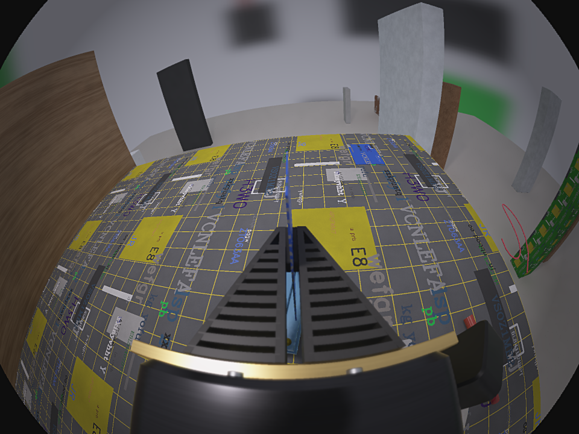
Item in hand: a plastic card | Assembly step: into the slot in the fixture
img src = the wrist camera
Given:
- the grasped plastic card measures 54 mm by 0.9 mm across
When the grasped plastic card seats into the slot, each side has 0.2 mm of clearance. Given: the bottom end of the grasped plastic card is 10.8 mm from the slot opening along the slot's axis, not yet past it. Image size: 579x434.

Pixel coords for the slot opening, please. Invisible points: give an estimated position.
(290, 293)
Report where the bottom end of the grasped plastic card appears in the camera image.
(294, 286)
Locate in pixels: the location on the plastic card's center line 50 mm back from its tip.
(291, 231)
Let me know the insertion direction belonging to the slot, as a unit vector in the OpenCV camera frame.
[0.13, 0.72, 0.68]
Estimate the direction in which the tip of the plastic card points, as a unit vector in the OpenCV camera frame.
[0.06, 0.83, 0.56]
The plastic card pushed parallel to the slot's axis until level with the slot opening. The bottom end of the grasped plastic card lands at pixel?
(296, 293)
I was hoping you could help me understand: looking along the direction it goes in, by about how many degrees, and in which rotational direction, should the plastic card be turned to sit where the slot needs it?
13.0° clockwise
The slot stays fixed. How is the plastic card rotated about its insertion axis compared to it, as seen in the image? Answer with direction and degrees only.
counterclockwise 13.0 degrees
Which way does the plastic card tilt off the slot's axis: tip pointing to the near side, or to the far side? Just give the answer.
Near side
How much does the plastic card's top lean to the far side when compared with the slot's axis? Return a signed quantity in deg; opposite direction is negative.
8.6
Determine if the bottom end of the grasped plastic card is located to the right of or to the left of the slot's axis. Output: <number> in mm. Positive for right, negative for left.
4.2
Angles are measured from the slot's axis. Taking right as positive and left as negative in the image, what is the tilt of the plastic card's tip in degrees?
-5.9°
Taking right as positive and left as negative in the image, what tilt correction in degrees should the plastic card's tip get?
5.9°
